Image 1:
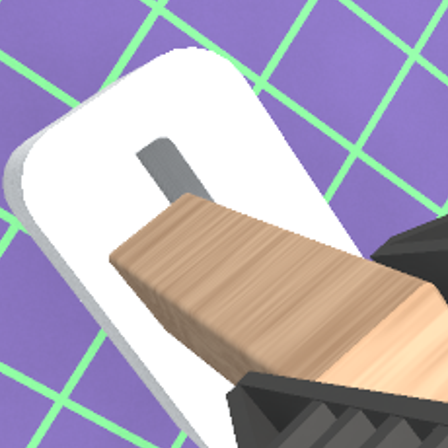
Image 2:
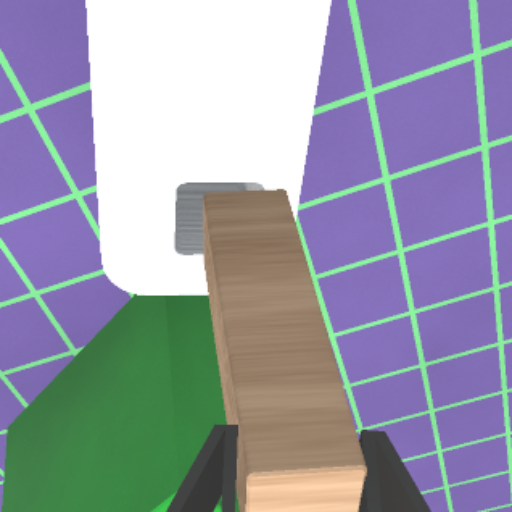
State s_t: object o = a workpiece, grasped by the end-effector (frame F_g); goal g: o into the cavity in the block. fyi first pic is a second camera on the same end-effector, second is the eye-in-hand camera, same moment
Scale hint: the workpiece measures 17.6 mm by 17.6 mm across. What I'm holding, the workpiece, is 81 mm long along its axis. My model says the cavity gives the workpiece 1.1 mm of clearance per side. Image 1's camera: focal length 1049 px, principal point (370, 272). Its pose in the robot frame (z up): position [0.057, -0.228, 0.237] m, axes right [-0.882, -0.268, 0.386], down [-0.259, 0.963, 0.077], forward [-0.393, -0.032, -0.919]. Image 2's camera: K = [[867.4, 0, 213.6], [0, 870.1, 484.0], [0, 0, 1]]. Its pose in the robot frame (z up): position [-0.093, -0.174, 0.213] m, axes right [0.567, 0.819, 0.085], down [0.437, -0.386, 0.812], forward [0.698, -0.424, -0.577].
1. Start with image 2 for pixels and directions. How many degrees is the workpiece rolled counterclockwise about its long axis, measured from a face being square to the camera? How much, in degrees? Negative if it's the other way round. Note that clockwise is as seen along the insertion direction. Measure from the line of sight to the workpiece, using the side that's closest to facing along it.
-11.9
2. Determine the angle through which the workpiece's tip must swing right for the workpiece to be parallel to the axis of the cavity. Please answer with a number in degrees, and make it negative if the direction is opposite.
1.3
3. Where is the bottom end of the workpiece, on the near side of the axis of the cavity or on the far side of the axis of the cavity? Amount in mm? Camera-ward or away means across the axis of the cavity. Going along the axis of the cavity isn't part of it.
near side, 7 mm
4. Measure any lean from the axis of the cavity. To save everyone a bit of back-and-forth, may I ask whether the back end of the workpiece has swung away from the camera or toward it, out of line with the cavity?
Toward
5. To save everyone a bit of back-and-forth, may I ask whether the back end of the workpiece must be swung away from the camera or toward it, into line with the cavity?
Away
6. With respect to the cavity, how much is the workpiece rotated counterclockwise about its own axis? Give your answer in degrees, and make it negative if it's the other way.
2.9
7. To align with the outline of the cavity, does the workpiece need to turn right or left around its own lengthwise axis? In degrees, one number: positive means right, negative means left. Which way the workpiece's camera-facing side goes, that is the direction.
2.9
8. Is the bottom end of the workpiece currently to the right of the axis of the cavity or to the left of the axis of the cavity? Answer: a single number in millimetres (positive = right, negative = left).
5
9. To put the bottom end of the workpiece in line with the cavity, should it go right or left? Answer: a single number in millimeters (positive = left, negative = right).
5
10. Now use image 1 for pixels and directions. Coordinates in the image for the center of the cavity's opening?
(155, 209)
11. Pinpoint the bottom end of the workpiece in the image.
(178, 263)
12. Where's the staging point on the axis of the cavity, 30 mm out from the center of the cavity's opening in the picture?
(194, 214)
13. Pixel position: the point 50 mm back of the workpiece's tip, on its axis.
(294, 330)
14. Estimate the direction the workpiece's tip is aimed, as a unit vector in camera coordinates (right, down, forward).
[-0.45, -0.18, 0.87]
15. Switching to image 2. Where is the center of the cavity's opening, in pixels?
(218, 223)
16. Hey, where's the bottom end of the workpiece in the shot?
(244, 228)
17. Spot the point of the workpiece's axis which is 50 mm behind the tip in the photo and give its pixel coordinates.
(276, 379)
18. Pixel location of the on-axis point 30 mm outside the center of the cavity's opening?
(231, 315)
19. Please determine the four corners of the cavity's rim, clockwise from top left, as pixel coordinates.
(176, 186), (266, 186), (257, 257), (174, 258)
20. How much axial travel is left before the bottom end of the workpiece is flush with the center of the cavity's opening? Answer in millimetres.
12 mm
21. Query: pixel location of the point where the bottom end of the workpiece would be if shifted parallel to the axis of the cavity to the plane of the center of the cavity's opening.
(238, 193)
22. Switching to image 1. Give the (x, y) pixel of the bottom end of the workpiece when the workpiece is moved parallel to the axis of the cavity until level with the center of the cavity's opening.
(163, 258)
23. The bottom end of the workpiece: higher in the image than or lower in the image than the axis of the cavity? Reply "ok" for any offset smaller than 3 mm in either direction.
lower
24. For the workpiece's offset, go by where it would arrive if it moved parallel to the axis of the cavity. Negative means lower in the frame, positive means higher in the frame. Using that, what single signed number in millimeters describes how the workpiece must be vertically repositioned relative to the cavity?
+9 mm
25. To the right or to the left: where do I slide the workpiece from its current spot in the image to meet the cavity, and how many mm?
To the left, 1 mm
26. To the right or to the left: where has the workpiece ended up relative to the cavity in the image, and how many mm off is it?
To the right, 1 mm
